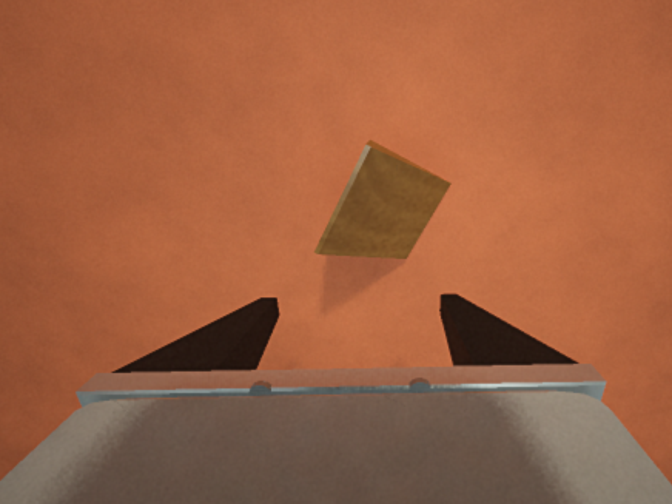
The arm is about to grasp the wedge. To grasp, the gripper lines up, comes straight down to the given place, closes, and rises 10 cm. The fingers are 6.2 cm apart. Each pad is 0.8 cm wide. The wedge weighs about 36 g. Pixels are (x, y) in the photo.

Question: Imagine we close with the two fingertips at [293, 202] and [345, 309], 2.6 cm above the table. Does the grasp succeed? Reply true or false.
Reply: false
